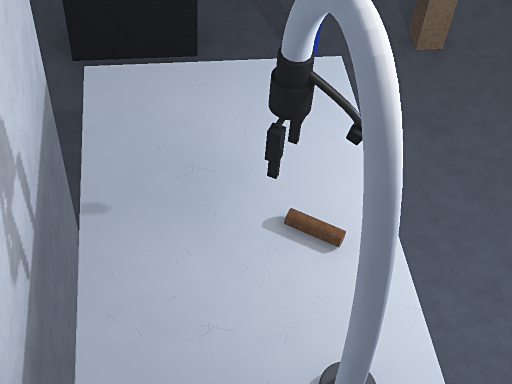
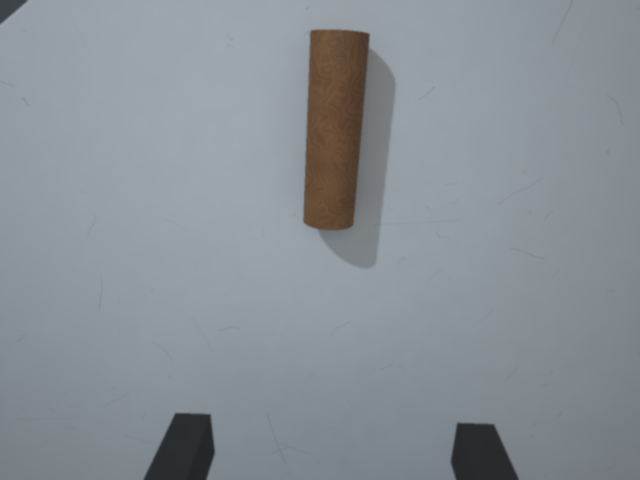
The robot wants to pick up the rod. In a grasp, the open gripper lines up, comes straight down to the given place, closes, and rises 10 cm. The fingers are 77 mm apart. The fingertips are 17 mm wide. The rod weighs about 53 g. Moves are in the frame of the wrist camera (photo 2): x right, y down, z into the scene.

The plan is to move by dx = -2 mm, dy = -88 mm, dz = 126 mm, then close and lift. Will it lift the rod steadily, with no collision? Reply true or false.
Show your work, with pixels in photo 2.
Open fingertips: [262, 199] and [384, 201]
Their height above the table: 16 mm
Way in: clear.
The fingers overlap it by 17 mm from their tips.
Width at the pads: 33 mm
Once gripped, the pads press on it about 5° from head-on.
Weight: about 53 g
Center of mass: [333, 135], 40 mm horizontally from the middle of where it's gripped
The pads can hold that.
Answer: true
